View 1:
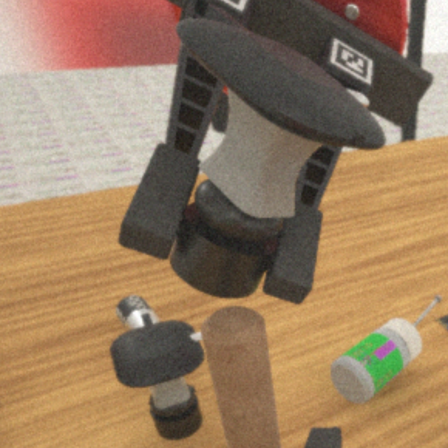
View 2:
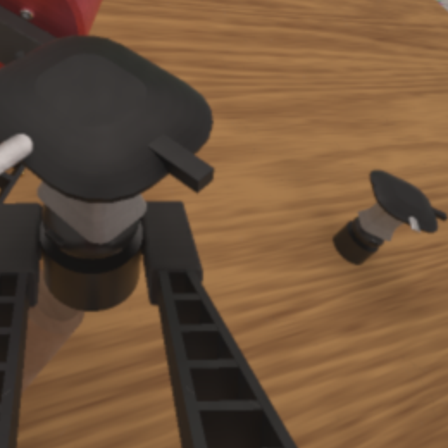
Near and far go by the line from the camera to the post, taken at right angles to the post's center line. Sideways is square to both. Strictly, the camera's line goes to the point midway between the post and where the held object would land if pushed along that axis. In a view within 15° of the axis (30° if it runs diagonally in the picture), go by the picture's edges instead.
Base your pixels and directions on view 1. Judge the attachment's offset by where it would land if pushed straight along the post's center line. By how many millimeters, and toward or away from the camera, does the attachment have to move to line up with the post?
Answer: 1.7 mm toward the camera.
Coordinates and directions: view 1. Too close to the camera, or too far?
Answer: Too far.
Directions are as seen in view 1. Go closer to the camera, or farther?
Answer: Closer.
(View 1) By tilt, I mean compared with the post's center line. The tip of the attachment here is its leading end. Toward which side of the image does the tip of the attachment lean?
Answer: Left
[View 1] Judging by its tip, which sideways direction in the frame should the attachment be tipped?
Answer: Right
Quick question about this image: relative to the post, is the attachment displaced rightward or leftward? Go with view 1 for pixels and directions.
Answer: It's displaced leftward.
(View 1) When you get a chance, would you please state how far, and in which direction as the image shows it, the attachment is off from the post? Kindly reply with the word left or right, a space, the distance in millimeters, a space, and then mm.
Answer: left 1.7 mm
